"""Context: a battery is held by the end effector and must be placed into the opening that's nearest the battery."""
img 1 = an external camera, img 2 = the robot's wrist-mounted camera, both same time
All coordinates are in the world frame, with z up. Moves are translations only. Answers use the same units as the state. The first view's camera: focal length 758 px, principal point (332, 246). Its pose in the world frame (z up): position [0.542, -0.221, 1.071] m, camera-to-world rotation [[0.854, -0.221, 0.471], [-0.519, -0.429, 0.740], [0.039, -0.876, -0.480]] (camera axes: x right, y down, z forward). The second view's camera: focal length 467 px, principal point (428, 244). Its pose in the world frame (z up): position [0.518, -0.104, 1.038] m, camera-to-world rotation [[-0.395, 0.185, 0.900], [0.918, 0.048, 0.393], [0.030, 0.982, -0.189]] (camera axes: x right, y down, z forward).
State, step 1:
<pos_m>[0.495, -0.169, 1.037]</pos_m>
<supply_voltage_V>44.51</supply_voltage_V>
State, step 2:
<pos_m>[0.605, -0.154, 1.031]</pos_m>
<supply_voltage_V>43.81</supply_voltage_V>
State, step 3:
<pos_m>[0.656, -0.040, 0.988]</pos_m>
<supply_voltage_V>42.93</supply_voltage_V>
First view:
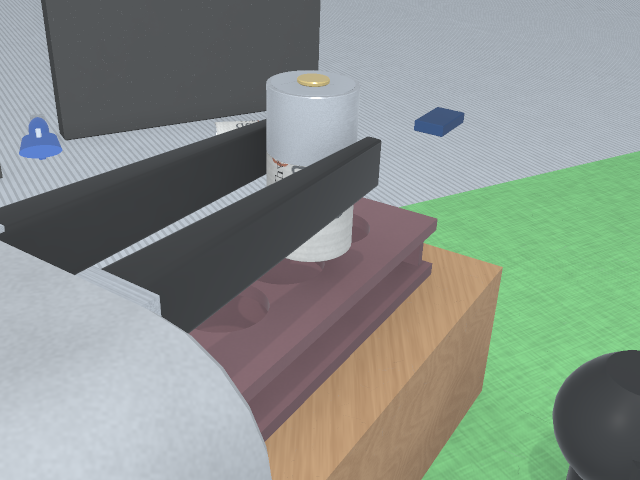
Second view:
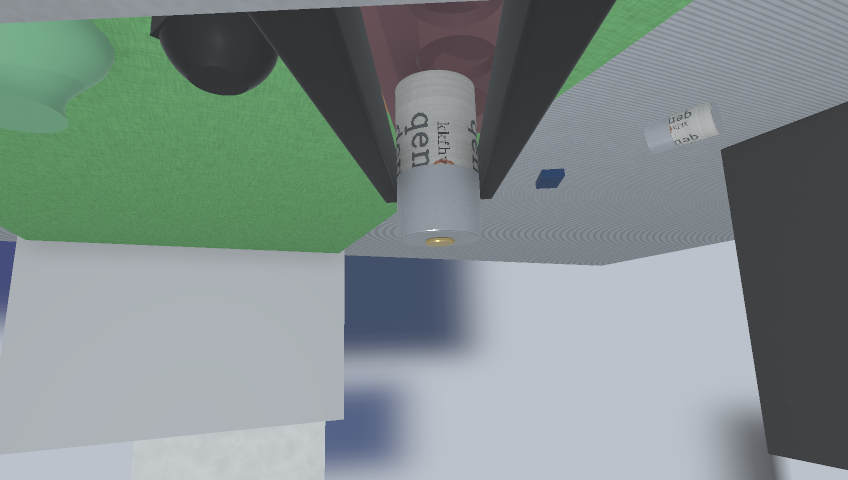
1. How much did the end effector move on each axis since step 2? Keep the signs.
[0.051, 0.114, -0.043]
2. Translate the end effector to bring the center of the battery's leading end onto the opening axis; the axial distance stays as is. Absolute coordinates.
[0.650, -0.035, 0.988]
